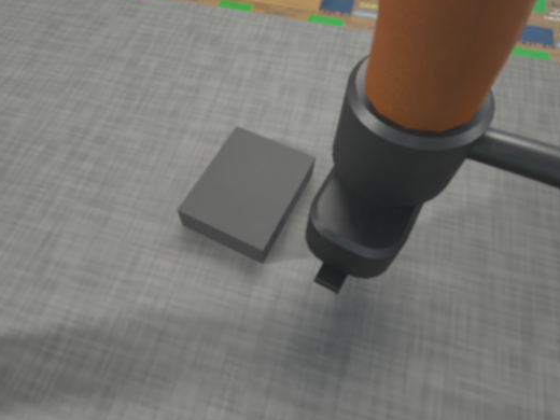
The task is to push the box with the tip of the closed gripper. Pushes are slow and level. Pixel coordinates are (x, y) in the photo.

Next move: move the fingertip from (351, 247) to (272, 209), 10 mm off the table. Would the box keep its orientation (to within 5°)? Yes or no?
Yes
